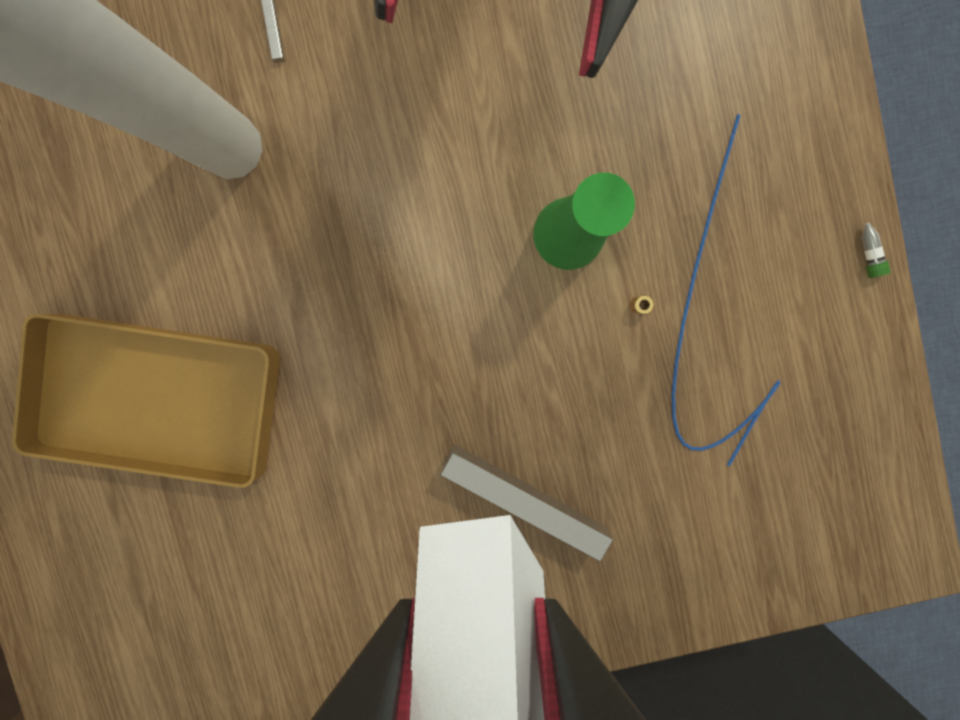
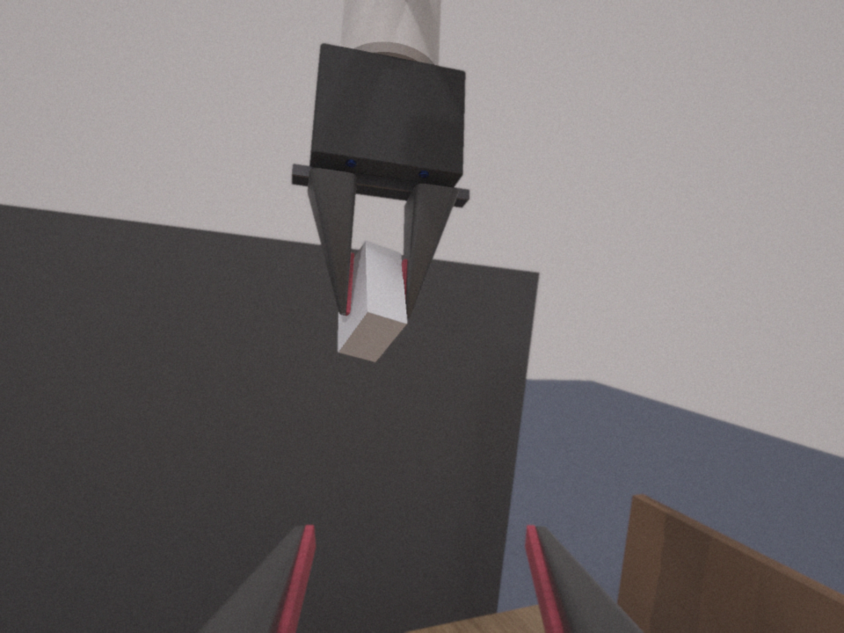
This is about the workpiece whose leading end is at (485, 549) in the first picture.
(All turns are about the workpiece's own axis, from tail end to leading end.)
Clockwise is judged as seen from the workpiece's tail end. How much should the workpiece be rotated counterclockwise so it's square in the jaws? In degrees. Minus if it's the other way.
-16.8

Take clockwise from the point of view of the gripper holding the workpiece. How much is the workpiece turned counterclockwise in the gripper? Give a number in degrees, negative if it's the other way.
16.8
